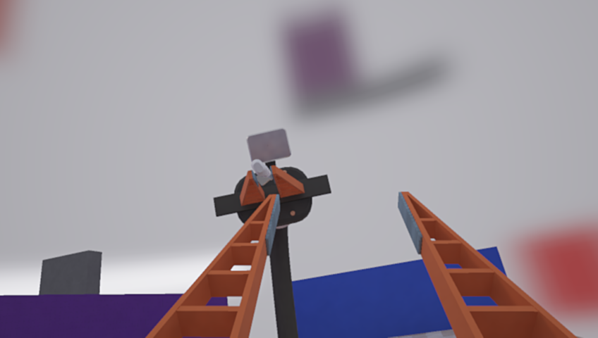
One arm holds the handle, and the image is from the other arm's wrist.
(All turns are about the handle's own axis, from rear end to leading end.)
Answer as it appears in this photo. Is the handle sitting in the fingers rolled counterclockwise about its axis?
yes

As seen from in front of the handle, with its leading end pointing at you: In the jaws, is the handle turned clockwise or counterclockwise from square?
counterclockwise
